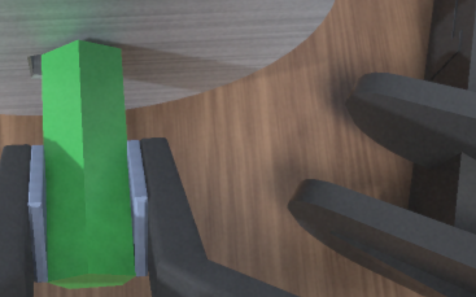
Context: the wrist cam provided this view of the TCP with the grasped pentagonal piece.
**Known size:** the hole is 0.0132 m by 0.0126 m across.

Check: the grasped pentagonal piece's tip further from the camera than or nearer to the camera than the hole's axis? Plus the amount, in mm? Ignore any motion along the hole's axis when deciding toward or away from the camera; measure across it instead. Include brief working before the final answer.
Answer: Tip at (82, 57), hole at (66, 65)
Gap along the axis ≈ 0.7 mm
Pushed straight in, it lands at (82, 52)
Its miss has a component of 12.4 px nearer to the camera
Scale that way ≈ 2.51 px/mm
Offset = 12.4 / 2.51 = 4.9 mm
Final answer: 4.9 mm nearer
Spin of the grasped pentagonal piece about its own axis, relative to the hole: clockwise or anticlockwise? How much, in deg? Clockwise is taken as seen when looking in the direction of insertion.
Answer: 23° anticlockwise
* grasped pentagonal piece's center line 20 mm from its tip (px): (88, 179)
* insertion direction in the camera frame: [-0.06, -0.90, 0.43]
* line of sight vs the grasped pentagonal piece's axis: 66°
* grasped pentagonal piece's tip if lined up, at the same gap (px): (66, 70)
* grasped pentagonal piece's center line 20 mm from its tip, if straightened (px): (88, 179)
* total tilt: 0°
